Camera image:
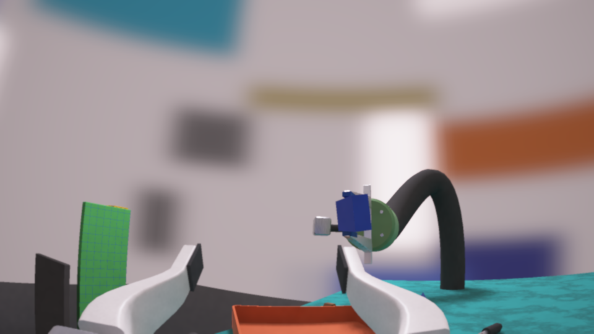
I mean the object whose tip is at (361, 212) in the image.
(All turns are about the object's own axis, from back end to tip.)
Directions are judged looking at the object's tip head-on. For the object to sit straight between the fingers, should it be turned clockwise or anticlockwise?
clockwise
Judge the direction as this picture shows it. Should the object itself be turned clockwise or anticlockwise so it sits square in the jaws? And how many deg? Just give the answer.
7° clockwise
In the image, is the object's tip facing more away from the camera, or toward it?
toward
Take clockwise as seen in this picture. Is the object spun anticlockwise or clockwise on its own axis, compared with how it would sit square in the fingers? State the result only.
anticlockwise
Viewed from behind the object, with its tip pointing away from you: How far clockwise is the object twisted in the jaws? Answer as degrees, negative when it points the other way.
7
